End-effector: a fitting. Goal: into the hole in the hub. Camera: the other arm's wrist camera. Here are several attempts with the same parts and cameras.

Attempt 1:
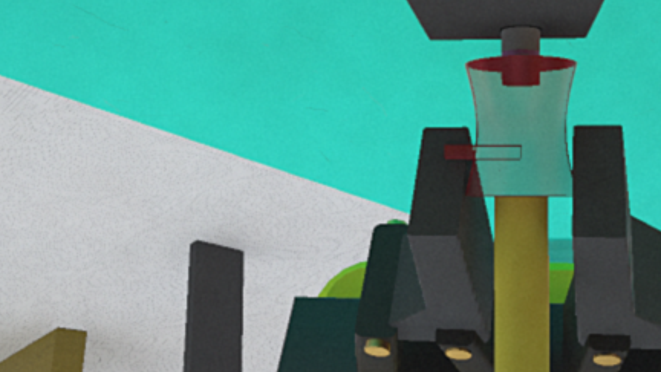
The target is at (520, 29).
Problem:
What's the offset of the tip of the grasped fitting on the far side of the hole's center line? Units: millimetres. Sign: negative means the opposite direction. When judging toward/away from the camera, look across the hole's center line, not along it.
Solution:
0.0
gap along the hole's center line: 0.2 mm

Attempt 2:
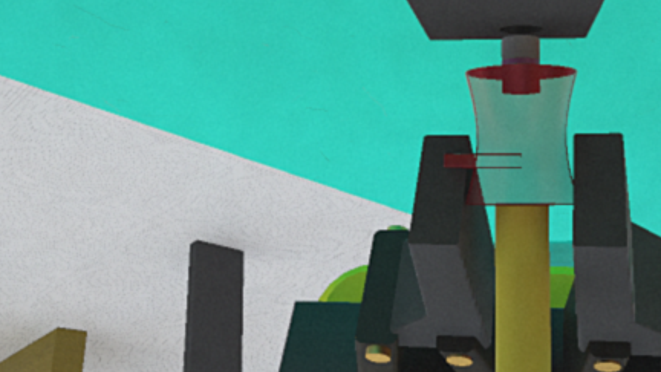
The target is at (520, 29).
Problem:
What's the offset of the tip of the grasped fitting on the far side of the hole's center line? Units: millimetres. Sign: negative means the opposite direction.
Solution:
0.0
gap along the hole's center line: 1.4 mm

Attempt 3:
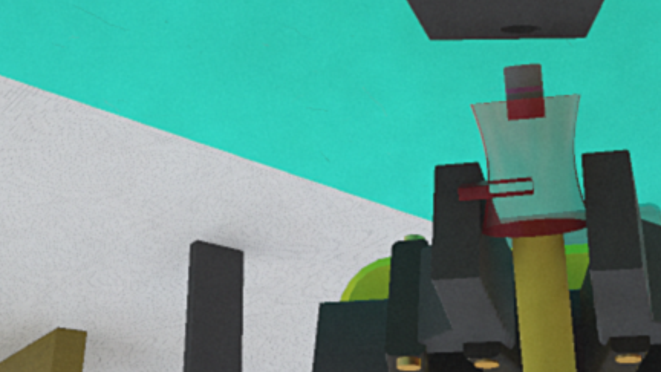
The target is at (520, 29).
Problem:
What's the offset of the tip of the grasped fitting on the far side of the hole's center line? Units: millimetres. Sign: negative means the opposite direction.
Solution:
1.4
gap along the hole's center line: 5.3 mm

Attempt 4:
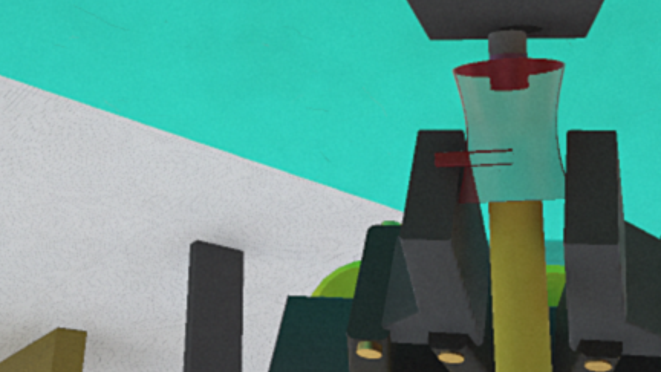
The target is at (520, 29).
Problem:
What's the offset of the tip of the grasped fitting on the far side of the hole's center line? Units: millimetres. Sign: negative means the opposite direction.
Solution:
-1.0
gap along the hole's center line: 0.9 mm

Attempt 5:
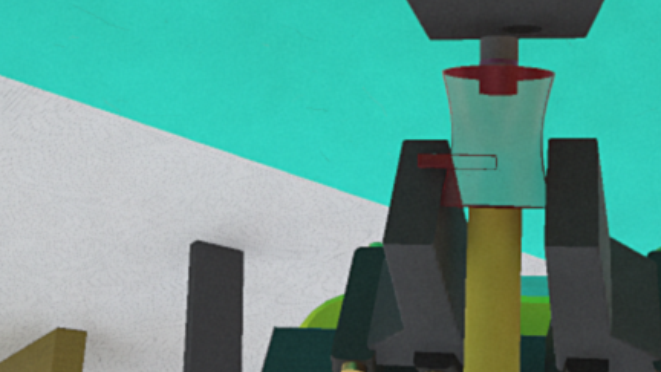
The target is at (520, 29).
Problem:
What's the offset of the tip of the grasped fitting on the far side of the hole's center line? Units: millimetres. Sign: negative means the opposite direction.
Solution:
-1.6
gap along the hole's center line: 1.7 mm

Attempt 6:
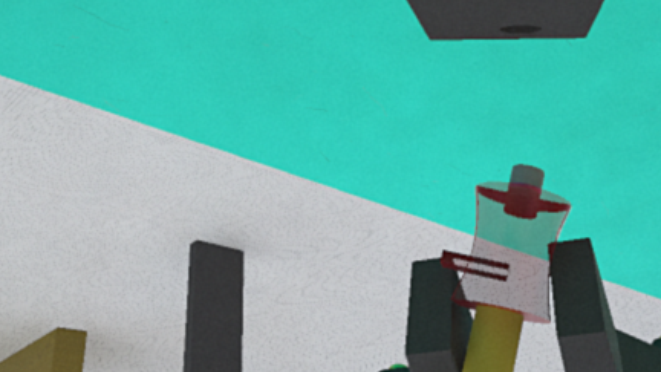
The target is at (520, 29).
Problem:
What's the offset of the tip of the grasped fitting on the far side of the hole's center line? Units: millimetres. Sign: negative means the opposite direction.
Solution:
19.4
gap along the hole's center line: 20.8 mm

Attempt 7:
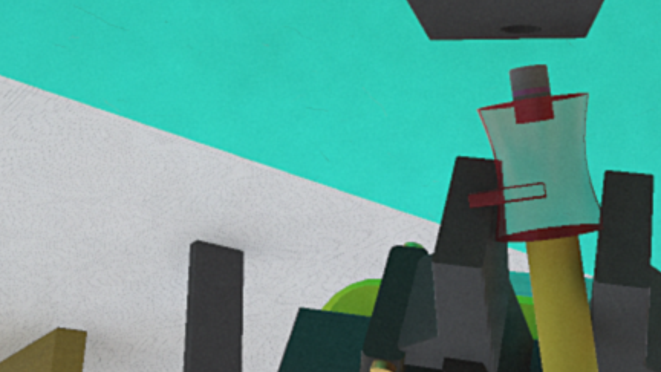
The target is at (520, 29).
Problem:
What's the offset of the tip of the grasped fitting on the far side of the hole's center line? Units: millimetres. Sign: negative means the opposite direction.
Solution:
-0.6
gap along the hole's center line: 5.9 mm

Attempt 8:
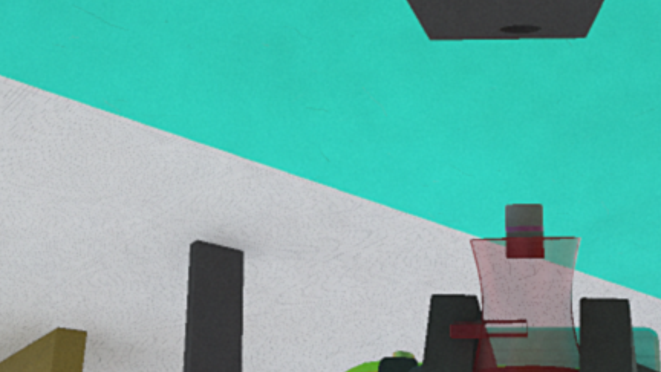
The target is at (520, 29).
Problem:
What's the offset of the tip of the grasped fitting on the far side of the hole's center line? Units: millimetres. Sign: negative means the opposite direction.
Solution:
3.1
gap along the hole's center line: 26.5 mm
